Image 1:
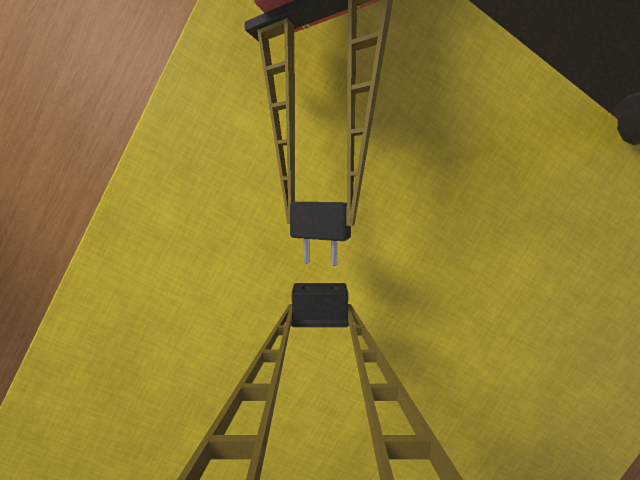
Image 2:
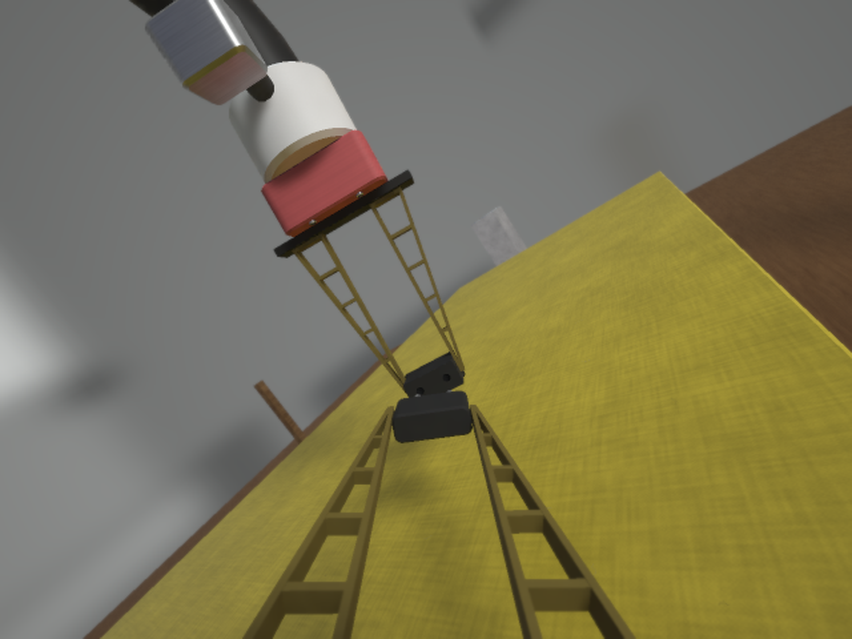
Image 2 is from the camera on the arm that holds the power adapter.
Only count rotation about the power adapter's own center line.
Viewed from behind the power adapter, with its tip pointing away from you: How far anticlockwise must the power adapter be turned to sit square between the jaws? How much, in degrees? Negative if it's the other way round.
-8
